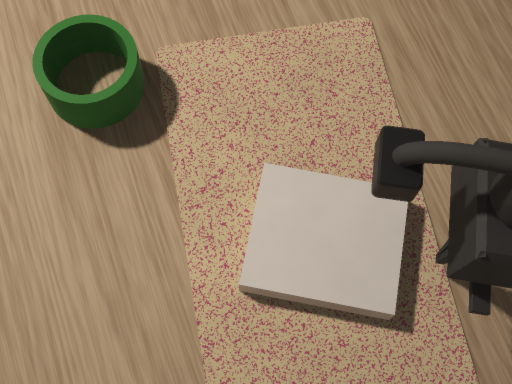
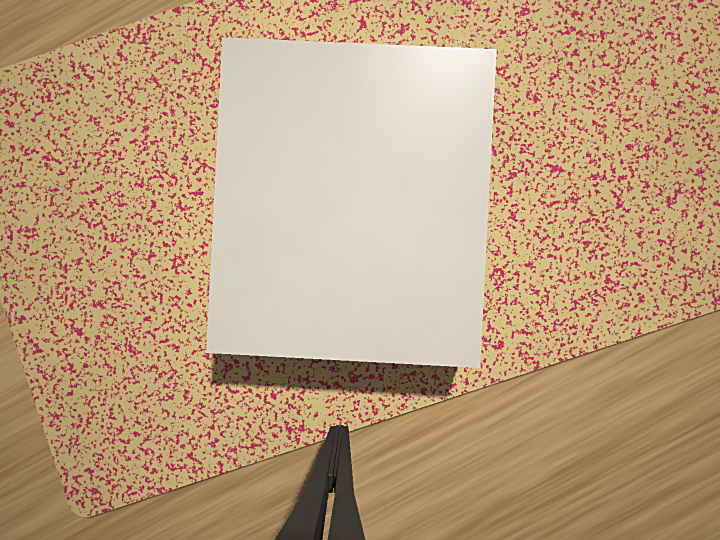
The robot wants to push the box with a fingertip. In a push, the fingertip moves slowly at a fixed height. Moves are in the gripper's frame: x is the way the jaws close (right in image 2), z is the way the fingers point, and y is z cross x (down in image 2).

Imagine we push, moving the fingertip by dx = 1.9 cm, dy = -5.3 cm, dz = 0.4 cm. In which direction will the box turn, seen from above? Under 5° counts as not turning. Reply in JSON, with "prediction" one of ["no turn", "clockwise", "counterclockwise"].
{"prediction": "counterclockwise"}
